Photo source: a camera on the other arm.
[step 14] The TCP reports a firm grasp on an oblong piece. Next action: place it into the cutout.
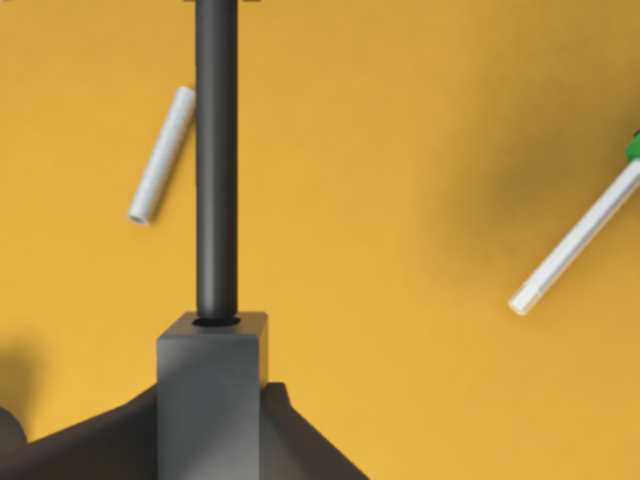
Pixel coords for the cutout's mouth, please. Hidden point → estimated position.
(216, 321)
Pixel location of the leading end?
(217, 313)
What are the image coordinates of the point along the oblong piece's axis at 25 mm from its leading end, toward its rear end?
(217, 196)
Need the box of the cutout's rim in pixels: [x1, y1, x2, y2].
[191, 315, 240, 327]
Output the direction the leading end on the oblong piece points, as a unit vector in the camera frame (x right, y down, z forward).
[-0.01, 1.00, 0.08]
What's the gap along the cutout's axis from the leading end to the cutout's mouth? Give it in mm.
1.4 mm
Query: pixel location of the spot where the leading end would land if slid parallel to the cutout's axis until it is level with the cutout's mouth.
(217, 319)
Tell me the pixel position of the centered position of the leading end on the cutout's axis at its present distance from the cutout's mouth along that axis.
(216, 314)
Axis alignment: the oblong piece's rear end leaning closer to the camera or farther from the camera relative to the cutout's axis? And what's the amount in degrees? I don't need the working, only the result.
1° closer
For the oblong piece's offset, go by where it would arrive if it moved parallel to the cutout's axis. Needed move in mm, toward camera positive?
2.0 mm
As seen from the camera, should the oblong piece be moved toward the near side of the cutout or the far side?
near
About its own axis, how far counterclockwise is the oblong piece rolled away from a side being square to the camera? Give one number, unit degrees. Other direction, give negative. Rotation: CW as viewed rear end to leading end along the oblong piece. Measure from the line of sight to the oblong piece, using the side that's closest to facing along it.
-8
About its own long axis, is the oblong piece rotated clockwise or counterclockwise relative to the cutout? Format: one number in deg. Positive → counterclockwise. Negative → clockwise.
0
